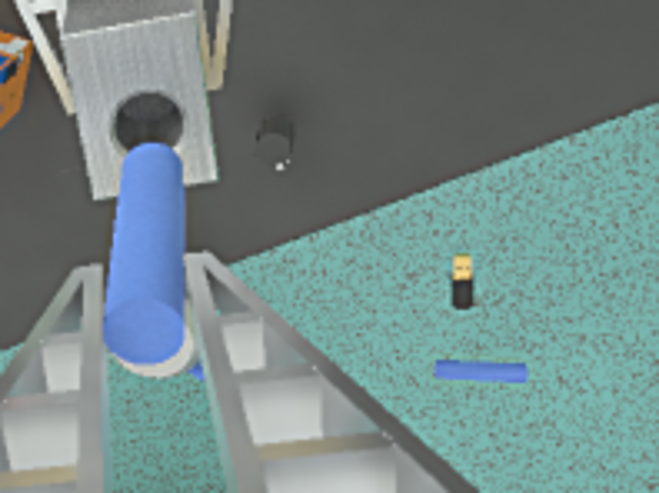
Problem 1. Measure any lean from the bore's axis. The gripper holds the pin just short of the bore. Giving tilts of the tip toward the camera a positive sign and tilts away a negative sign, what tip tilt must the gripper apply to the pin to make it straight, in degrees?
-3°
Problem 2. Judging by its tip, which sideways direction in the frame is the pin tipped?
Right
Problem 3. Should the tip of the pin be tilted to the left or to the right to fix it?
The tip should be tilted to the left.
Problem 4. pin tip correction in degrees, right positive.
-3
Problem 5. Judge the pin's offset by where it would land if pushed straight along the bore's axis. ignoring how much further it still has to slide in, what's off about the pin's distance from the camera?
it's too far
